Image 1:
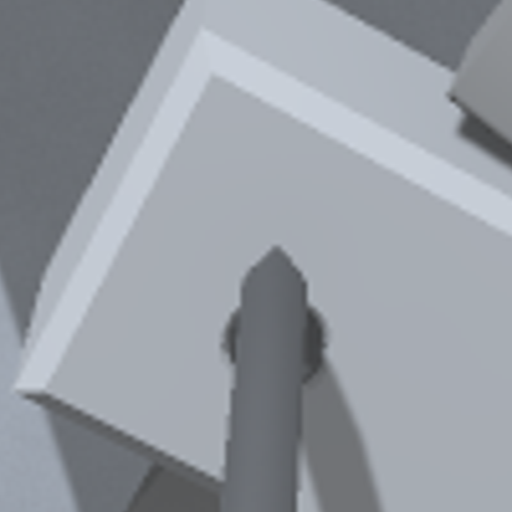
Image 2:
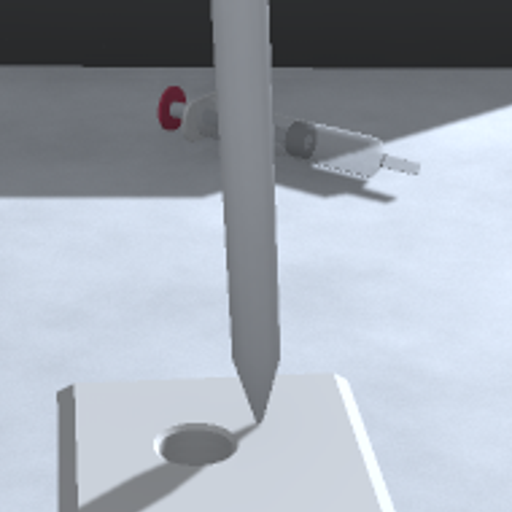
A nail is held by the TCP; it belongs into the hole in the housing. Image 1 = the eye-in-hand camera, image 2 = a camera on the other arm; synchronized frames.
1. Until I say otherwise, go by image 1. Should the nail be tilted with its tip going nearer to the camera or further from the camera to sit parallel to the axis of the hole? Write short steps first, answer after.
If it were straight, the nail would be seen about 20° from end-on
It's seen about 23° from end-on
Its tail end leans 23 - 20 = 3° further from the camera, so its tip points nearer to the camera
=> Further
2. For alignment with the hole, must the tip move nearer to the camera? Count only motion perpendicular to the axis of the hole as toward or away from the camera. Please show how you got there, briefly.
Image 1: tip at [277, 251], hole at [277, 347]
Image 2: tip at [259, 421], hole at [196, 443]
Let g be the gap along the axis, d the offset away from image 1's camera, and s the offset to the right in image 1
s ≈ -0.3 mm
In image 1 it looks -5.7 mm out along the axis: 0.37 g + 0.93 d = -5.7
In image 2 it looks 1.8 mm out along the axis: 0.87 g - 0.24 d - 0.43 s = 1.8
Solving: g = 0.2 mm, d = -6.2 mm
=> No
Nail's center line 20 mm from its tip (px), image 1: [266, 399]
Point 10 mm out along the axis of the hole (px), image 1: [273, 412]
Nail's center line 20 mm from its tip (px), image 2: [248, 179]
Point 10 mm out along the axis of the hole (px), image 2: [194, 327]
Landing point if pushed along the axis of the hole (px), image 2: [259, 423]
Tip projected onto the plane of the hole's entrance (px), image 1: [277, 250]
